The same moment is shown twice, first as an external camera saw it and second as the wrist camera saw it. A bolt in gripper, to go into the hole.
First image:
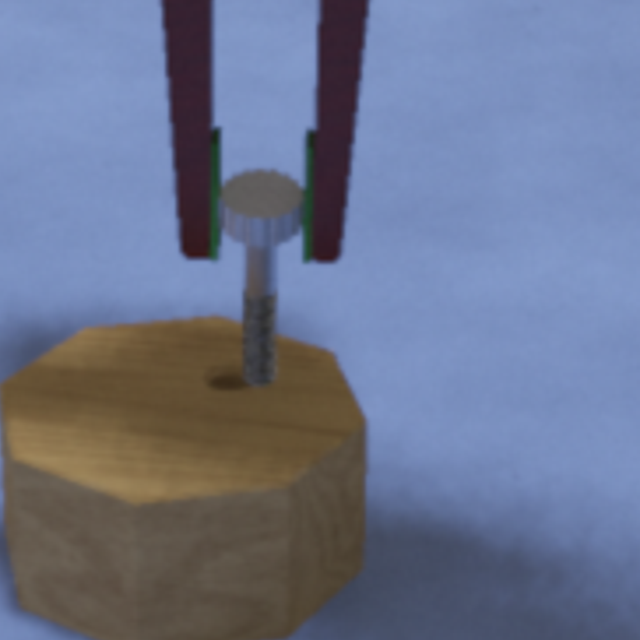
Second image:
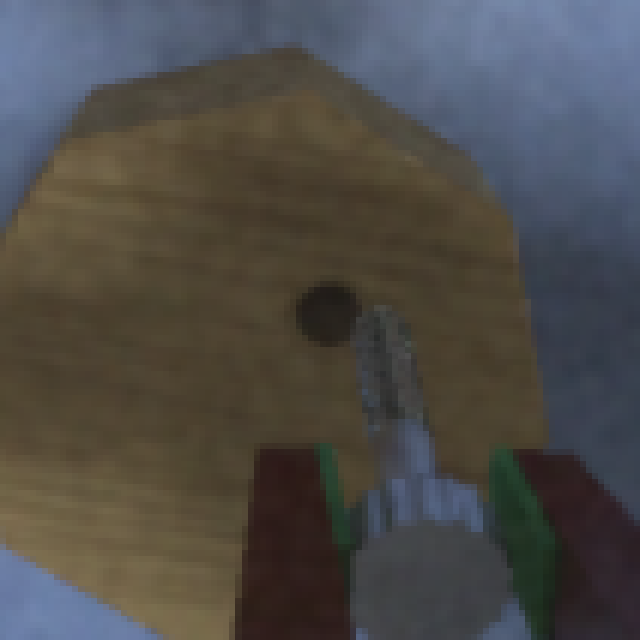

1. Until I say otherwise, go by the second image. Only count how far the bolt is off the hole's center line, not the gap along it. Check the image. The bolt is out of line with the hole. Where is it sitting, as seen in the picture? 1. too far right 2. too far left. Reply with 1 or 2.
1
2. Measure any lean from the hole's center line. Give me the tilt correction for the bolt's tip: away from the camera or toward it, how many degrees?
Away from the camera, 11°
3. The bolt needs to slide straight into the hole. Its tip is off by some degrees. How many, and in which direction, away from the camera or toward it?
11 degrees, toward the camera.
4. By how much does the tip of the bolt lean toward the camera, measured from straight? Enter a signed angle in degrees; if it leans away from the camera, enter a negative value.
11°
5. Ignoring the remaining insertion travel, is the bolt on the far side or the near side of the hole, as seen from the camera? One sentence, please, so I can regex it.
It is on the far side.
